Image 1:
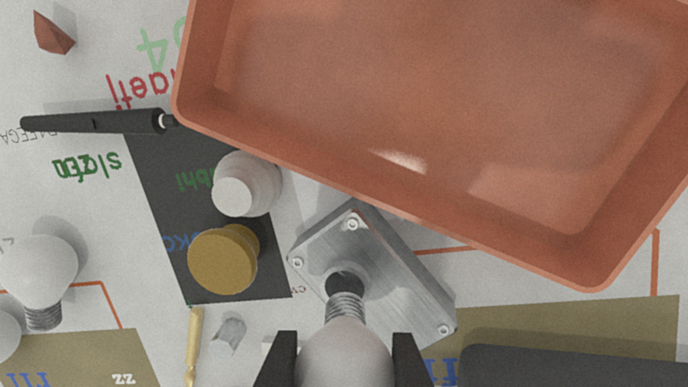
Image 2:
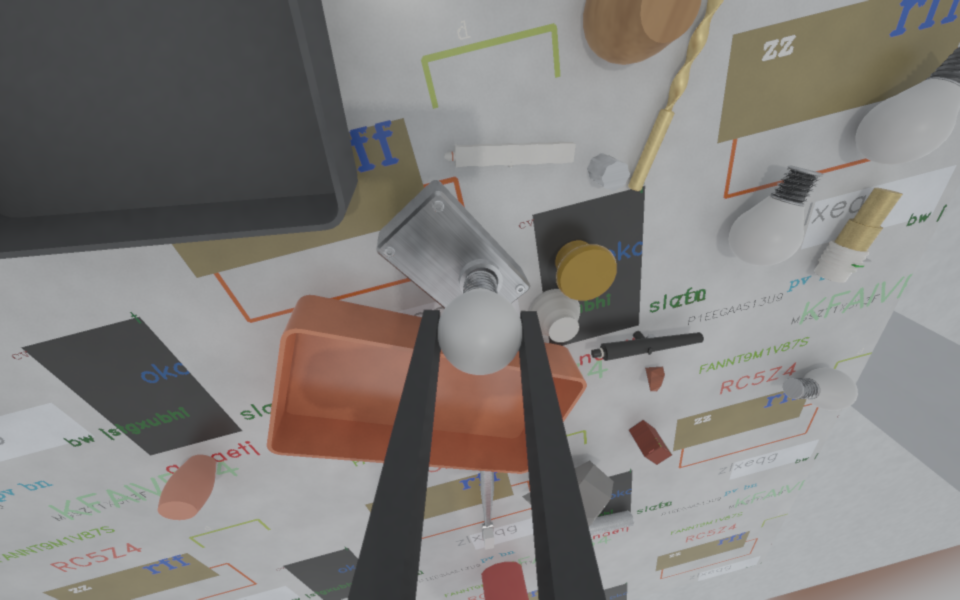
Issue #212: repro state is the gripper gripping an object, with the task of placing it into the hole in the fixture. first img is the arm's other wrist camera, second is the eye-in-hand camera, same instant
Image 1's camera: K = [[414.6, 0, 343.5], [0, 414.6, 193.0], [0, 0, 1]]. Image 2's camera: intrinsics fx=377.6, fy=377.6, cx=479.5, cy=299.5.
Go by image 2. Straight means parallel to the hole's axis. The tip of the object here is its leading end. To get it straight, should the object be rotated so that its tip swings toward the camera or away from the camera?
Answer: Toward the camera
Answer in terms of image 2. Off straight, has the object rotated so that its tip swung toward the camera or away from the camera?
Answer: Away from the camera
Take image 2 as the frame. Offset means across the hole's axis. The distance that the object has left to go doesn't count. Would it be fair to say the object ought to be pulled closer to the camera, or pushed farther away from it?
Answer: pushed
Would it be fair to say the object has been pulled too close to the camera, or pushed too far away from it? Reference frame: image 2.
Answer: pulled
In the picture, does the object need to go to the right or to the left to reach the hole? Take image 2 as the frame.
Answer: It needs to go to the right.
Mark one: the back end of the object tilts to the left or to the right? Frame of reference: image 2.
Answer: left
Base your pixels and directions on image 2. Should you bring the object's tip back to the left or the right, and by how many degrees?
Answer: The left, 9°
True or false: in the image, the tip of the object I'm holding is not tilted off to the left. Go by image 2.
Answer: True
